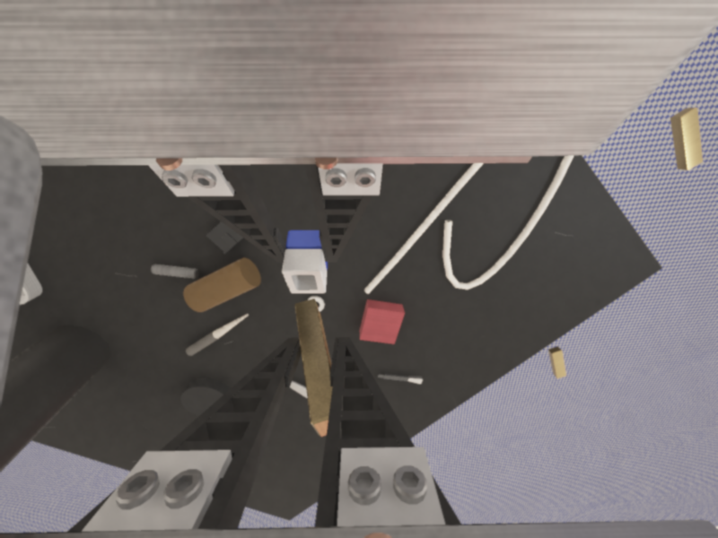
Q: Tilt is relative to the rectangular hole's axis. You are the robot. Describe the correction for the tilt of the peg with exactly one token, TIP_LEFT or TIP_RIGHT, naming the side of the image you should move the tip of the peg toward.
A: TIP_RIGHT
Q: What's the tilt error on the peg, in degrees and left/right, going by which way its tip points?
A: 11° left
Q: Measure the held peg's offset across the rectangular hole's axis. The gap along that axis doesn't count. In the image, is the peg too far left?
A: No
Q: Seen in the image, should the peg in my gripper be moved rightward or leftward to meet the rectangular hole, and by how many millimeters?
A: Leftward, 2 mm
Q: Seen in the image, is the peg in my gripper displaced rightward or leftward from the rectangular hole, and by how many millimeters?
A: Rightward, 2 mm
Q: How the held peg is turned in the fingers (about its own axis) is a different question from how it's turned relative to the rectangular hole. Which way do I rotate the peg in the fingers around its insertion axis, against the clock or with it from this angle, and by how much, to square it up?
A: With the clock, 7°
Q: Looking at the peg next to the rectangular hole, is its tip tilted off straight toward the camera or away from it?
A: Its tip is tilted off away from the camera.
